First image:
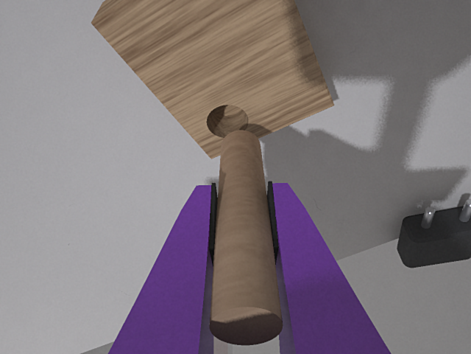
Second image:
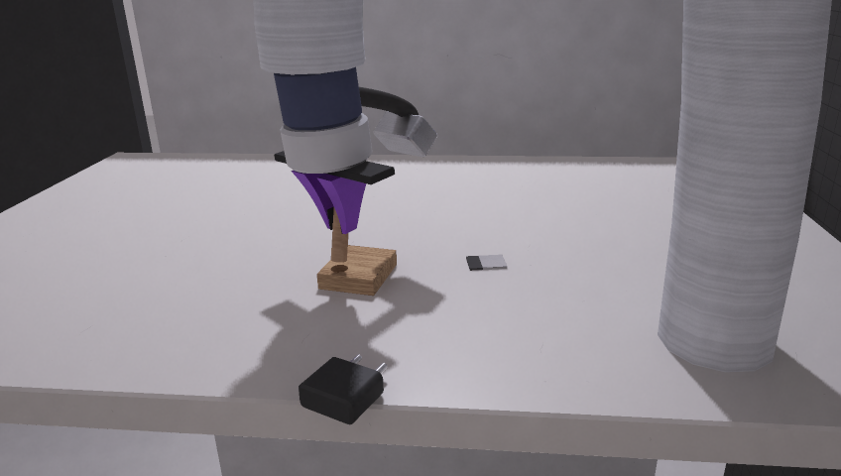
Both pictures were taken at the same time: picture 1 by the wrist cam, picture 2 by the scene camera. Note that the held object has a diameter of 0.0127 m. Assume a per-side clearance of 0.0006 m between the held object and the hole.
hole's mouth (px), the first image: (227, 122)
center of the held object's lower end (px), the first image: (240, 147)
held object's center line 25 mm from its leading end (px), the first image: (242, 198)
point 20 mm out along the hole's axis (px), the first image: (229, 165)
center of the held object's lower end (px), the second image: (338, 260)
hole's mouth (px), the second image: (339, 268)
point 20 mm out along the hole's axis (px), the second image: (337, 245)
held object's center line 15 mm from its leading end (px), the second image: (340, 241)
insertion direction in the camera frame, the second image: [0.02, 0.92, 0.40]
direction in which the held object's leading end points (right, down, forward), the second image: [-0.09, 0.97, 0.23]
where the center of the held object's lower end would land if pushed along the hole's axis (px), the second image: (339, 271)
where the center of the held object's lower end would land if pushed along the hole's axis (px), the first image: (239, 128)

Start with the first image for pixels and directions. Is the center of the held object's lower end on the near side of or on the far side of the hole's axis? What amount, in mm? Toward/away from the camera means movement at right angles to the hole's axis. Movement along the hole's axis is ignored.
2.8 mm to the far side

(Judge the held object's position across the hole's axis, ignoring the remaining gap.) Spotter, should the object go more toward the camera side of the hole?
Yes

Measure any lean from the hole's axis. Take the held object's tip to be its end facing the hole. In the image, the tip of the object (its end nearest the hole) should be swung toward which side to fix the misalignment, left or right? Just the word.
left

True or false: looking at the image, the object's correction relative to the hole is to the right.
False

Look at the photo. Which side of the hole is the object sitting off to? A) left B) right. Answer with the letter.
B

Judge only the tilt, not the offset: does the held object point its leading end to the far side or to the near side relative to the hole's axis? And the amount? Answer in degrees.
11.8° to the far side

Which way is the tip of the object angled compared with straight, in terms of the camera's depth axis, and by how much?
Away from the camera, 11.8°
